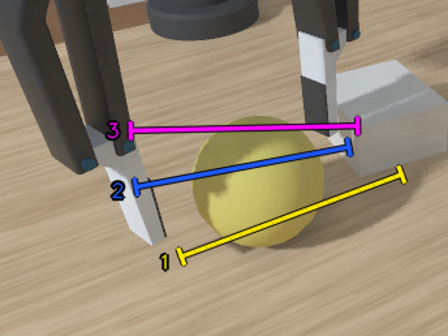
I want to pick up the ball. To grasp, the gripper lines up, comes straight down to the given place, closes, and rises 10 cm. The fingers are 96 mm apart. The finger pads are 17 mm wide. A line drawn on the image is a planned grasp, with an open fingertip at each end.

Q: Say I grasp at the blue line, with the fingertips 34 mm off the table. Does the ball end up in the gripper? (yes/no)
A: yes
